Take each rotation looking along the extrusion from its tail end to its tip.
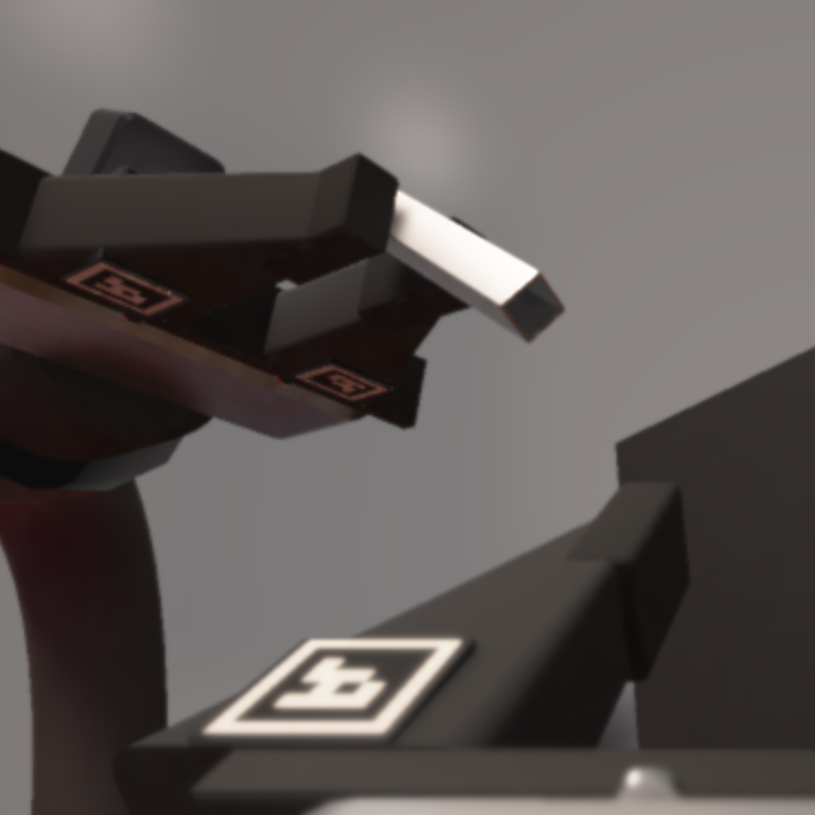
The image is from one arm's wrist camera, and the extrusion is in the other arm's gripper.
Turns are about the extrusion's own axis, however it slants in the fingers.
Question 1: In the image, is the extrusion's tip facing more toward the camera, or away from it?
toward
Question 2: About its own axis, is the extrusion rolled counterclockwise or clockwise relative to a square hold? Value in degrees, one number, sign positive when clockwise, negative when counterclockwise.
-19
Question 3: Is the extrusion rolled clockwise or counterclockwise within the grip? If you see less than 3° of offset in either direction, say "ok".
counterclockwise
